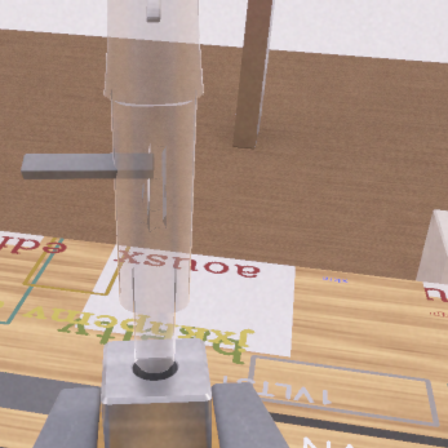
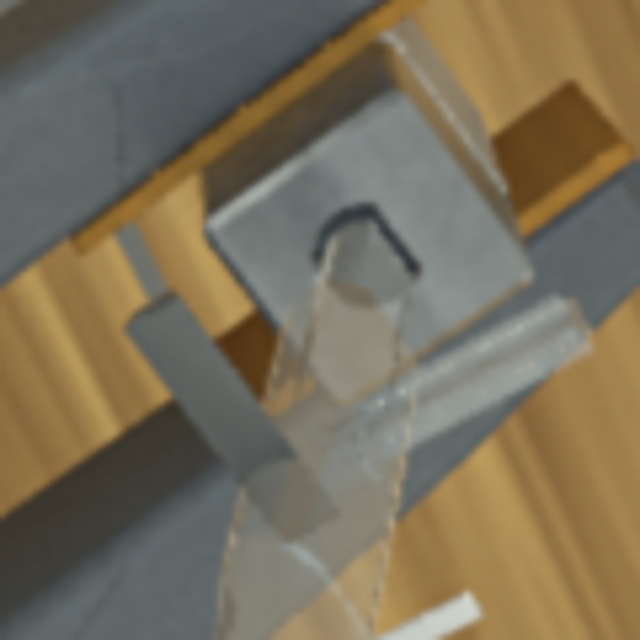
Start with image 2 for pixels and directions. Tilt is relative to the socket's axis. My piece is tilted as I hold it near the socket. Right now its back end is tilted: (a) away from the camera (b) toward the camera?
a
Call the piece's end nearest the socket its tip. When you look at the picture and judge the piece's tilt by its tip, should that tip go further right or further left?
The tip should go further left.
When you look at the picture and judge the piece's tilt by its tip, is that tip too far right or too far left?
The tip is too far right.
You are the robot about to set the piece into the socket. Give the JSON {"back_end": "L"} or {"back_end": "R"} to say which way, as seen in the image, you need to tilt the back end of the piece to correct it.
{"back_end": "R"}
